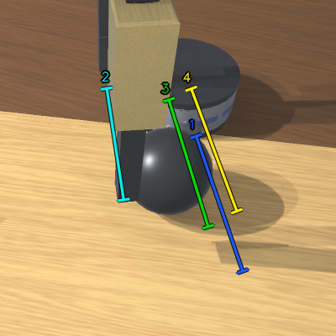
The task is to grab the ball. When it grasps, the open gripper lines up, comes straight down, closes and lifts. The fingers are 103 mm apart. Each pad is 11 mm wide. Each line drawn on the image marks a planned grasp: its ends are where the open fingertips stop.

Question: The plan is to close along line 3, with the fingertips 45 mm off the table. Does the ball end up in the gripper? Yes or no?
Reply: No
